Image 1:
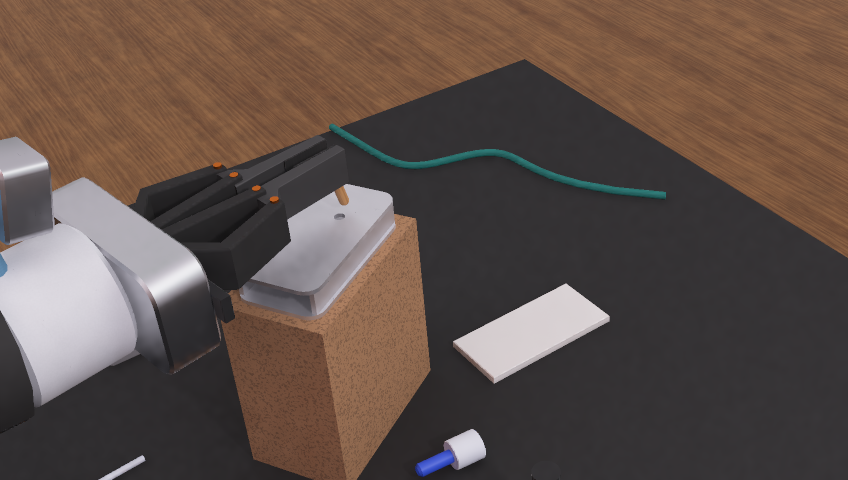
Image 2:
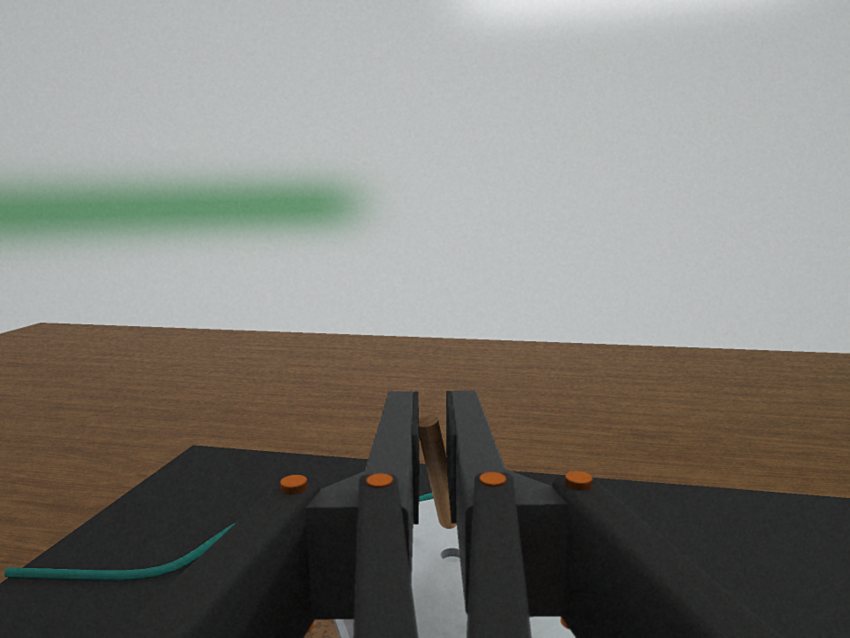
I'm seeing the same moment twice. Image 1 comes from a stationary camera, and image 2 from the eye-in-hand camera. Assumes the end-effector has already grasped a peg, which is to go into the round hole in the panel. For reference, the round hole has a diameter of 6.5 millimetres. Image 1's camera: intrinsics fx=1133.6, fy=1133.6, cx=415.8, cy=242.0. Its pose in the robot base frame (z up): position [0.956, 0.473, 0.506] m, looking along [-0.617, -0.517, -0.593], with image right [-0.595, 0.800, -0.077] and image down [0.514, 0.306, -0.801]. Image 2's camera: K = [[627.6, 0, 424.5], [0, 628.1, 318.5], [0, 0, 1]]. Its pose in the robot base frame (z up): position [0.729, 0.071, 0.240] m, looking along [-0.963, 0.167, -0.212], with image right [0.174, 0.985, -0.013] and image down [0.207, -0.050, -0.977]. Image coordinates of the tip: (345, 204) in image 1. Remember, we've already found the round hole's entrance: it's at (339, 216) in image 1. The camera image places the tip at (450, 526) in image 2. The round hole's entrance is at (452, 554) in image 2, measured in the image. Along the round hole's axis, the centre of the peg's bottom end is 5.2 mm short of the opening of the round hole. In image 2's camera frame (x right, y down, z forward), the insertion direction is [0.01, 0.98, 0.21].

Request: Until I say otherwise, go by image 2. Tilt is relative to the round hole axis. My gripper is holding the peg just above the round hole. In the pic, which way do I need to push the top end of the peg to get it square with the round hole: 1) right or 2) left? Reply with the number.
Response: 1
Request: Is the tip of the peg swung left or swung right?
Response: It's swung right.
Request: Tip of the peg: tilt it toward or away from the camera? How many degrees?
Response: Toward, 10°
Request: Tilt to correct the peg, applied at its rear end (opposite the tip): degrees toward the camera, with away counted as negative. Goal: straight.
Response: -10°
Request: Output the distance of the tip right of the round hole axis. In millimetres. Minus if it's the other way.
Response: 0
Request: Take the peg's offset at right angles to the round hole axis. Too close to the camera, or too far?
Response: Too far.
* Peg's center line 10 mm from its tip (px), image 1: (339, 190)
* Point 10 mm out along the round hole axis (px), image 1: (337, 202)
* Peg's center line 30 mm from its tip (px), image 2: (430, 435)
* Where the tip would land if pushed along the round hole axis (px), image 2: (450, 543)
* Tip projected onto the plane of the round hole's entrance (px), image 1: (346, 212)
